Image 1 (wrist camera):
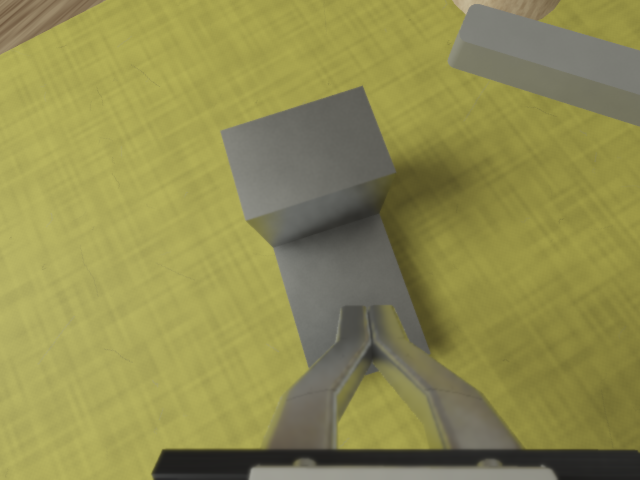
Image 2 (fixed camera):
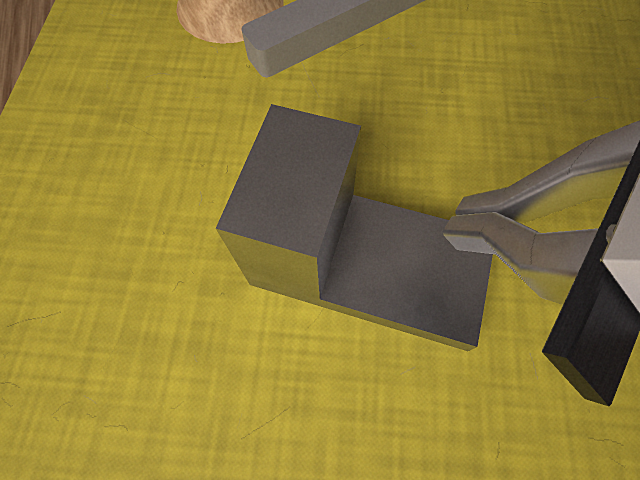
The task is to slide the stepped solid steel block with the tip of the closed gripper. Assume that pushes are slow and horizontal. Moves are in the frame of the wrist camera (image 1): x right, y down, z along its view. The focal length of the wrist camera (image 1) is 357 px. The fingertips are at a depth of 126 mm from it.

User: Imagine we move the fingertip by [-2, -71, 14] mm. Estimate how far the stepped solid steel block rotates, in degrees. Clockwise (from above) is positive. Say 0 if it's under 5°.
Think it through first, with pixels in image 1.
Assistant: The push goes from [367, 318] to [358, 128].
In image 1, it goes mostly up.
The center of mass is at [323, 218]. Projected to the push's height, it's at [319, 194].
The push's line passes right of the center of mass.
Pushing up, right of the center of mass, turns it counterclockwise.
Answer: -26

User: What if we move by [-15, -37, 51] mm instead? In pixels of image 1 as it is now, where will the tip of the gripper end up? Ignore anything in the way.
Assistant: [322, 221]

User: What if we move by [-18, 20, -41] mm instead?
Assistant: [313, 438]
